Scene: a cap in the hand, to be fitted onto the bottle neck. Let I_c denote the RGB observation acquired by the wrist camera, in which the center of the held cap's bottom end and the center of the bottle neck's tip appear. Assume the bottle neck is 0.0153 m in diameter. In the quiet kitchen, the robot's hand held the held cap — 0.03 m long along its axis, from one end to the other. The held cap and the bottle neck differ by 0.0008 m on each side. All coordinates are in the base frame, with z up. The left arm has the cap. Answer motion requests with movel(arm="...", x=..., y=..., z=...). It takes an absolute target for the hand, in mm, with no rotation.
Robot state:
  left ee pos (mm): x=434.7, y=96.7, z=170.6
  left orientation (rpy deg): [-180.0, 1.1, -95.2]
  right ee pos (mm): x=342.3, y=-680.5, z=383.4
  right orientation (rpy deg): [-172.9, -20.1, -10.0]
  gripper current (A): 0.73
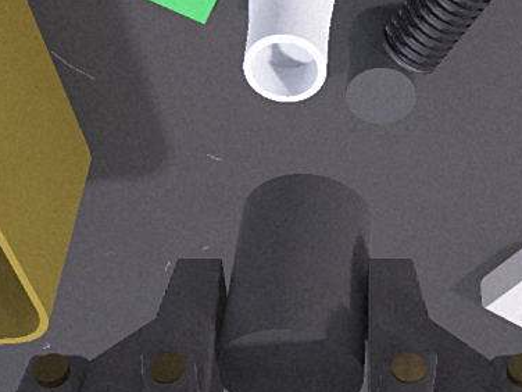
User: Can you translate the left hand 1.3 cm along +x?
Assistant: movel(arm="left", x=447.7, y=96.7, z=170.6)
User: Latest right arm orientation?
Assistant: [-172.9, -20.1, -10.0]
